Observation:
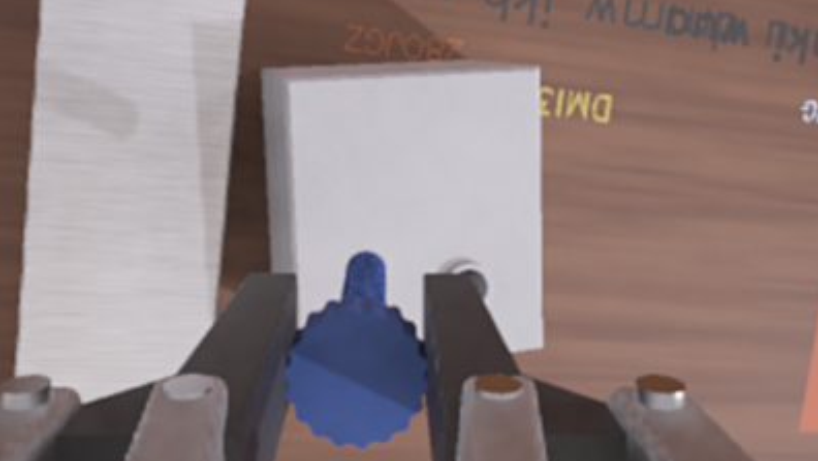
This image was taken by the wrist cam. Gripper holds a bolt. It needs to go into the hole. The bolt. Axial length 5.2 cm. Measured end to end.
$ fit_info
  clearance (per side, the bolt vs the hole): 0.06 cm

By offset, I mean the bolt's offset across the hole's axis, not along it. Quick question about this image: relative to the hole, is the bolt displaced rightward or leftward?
It's displaced leftward.

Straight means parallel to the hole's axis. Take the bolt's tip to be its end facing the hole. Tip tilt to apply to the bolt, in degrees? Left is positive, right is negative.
+14°

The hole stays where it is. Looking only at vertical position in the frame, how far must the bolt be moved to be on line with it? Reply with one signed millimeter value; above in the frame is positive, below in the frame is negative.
-10.7 mm

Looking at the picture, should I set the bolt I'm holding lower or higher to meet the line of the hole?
lower
